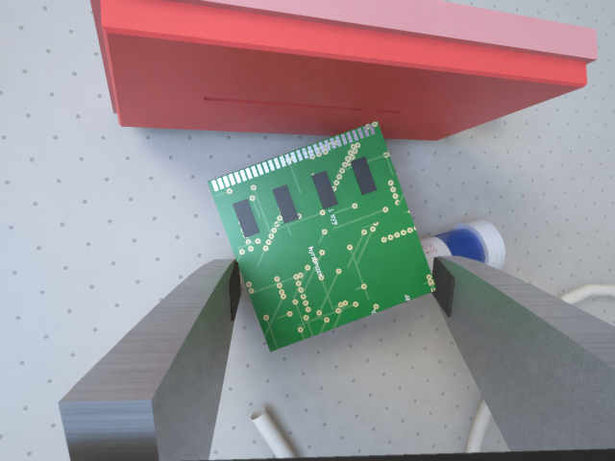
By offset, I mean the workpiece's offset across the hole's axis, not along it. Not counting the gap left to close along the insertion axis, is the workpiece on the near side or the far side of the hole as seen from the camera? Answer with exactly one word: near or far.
far

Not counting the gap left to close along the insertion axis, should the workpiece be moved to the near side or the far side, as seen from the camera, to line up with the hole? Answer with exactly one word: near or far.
near

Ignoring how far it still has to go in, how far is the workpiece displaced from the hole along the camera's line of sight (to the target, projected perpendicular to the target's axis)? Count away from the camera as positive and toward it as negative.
+18.8 mm

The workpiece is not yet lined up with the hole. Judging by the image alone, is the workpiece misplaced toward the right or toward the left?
Toward the left

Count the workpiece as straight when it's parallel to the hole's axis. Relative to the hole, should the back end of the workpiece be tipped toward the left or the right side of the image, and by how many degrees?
Toward the left side, 17 degrees

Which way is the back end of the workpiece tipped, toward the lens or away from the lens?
Away from the lens

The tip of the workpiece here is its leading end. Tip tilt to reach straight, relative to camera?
3° away from the camera.

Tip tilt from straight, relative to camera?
3° toward the camera.
